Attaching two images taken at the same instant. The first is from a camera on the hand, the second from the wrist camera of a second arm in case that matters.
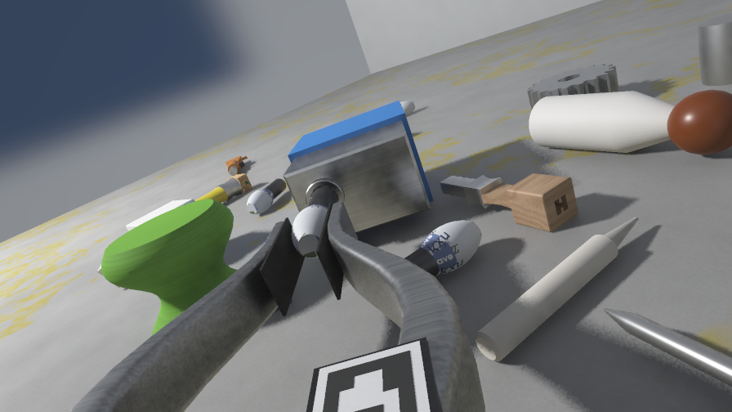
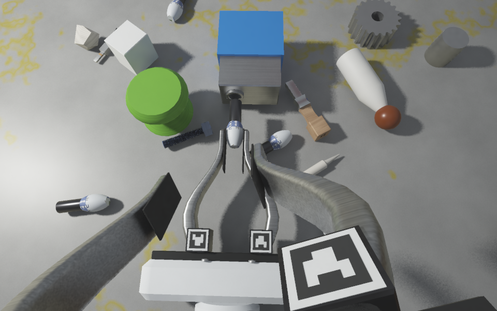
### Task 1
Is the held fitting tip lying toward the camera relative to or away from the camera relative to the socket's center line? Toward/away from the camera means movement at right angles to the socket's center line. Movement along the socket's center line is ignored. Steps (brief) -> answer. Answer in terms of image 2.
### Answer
Image 2: leading end at (235,101), socket at (234,97)
Image 1: leading end at (324,199), socket at (324,198)
Let g be the gap along the axis, d the offset away from image 2's camera, and s the offset to the right in image 2
s ≈ 1.0 mm
In image 2 it looks 3.8 mm out along the axis: 0.88 g + 0.48 d = 3.8
In image 1 it looks 0.2 mm out along the axis: 0.35 g + 0.78 d - 0.52 s = 0.2
Solving: g = 5.1 mm, d = -1.3 mm
Final answer: Toward

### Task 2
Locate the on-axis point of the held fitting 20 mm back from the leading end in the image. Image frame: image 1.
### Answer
(318,218)

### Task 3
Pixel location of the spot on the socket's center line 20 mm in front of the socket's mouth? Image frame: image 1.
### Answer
(318,217)

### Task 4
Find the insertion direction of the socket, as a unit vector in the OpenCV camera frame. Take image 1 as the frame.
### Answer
[0.01, -0.35, 0.94]

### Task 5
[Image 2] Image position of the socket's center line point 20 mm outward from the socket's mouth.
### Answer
(234,117)

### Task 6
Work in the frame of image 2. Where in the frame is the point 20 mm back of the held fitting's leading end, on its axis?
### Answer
(235,122)

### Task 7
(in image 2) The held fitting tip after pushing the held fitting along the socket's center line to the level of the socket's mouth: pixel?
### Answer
(236,96)

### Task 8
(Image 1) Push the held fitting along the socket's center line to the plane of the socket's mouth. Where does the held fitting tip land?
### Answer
(325,195)

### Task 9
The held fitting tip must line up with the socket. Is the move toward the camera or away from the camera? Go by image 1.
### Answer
Away

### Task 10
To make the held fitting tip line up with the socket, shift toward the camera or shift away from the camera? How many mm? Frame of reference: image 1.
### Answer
1.8 mm away
